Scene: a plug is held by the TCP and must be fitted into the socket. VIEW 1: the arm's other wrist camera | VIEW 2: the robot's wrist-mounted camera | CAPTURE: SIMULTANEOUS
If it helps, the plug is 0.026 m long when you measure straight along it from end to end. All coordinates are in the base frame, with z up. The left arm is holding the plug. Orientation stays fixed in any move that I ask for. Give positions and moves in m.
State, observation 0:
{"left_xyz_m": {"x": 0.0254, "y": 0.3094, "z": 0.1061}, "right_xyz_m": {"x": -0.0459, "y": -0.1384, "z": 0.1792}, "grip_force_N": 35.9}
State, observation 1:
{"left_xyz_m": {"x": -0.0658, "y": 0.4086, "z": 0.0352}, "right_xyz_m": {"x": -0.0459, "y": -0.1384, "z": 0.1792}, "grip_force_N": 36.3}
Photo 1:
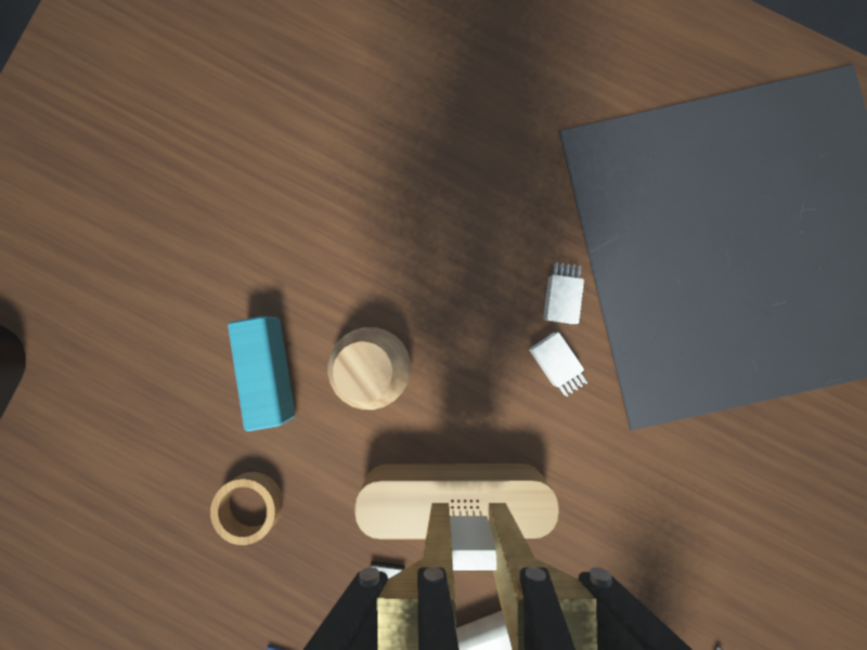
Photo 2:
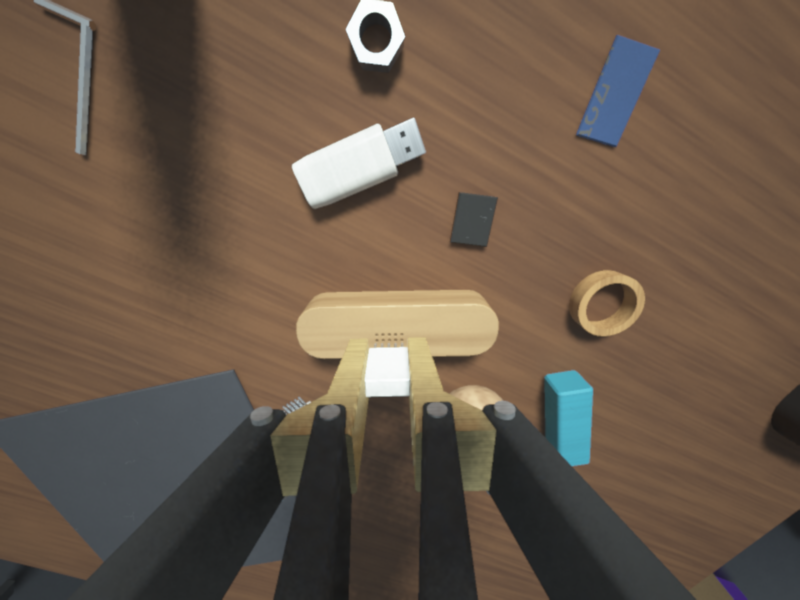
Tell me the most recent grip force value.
36.3 N
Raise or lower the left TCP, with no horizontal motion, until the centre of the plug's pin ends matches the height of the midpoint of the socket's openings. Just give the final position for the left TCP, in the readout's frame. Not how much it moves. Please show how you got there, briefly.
Now at {"x": -0.0658, "y": 0.4086, "z": 0.0352}
Move by {"x": 0.0000, "y": 0.0000, "z": -0.0079}
x: -0.0658 + 0.0000 = -0.0658
y: 0.4086 + 0.0000 = 0.4086
z: 0.0352 - 0.0079 = 0.0273
Answer: {"x": -0.0658, "y": 0.4086, "z": 0.0273}
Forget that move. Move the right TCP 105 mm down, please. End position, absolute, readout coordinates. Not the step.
{"x": -0.0459, "y": -0.1384, "z": 0.0742}
